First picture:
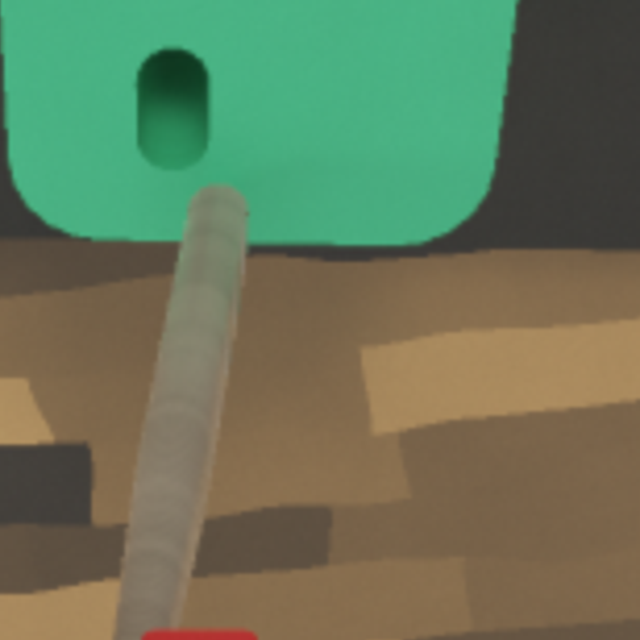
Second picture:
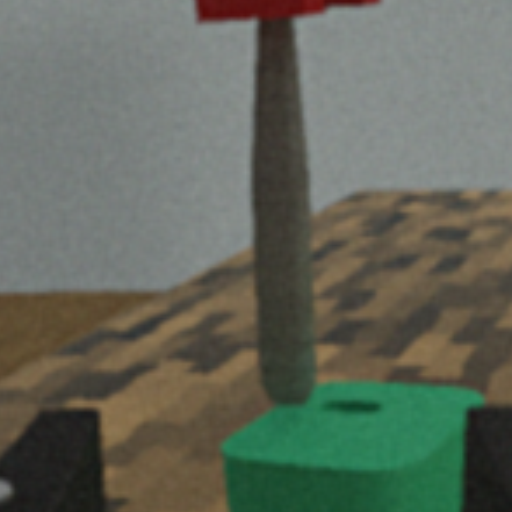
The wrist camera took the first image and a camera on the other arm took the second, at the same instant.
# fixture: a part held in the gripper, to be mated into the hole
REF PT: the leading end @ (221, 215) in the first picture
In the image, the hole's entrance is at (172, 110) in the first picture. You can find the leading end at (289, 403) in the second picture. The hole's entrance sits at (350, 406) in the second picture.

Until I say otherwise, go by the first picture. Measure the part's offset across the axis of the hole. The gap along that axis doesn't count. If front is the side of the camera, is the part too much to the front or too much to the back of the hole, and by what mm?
Too much to the back, 10.0 mm.
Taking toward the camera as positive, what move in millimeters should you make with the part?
10.0 mm
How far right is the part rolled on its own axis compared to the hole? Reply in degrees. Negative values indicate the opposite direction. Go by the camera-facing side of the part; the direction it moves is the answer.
1
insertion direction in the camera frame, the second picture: [0.04, 0.95, 0.32]
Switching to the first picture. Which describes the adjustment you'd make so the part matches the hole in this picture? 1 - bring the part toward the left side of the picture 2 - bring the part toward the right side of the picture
1
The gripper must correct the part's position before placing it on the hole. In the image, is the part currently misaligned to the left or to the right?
To the right
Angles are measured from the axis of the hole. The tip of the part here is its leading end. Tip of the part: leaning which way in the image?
Right
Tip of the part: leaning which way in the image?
Right
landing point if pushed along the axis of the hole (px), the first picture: (221, 207)
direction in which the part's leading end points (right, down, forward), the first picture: [0.14, -0.71, 0.69]
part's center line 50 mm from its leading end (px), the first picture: (159, 552)
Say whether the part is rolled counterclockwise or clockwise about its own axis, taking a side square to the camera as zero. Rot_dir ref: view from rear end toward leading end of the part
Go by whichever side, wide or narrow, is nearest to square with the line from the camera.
counterclockwise
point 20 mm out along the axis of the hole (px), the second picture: (343, 301)
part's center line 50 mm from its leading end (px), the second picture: (278, 131)
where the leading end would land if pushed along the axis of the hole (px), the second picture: (289, 410)
